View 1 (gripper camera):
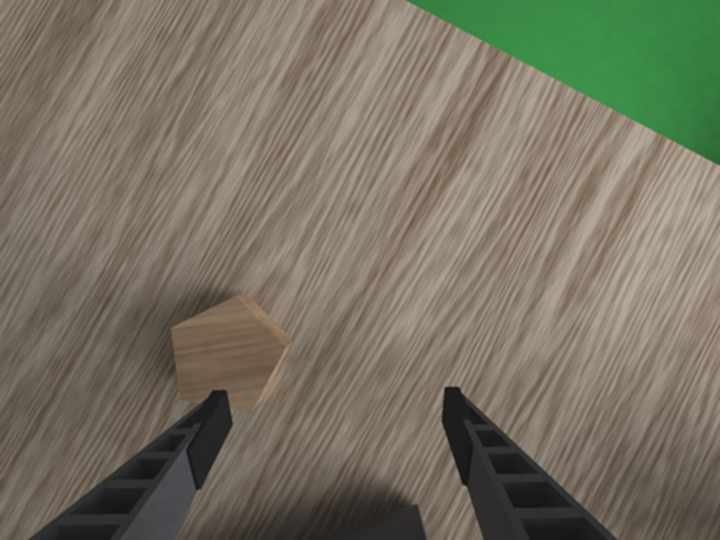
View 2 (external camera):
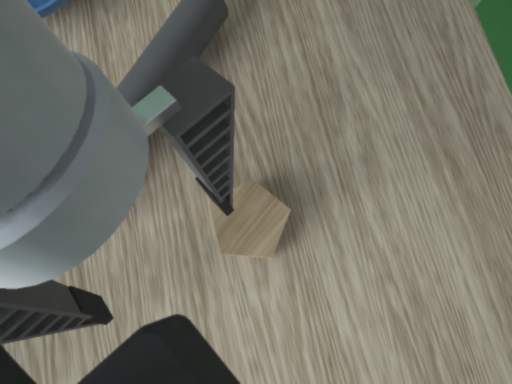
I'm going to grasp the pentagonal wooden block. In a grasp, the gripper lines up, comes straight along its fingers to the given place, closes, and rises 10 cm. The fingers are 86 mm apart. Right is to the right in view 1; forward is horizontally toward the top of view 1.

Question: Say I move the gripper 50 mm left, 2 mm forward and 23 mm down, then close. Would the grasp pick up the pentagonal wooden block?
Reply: Yes
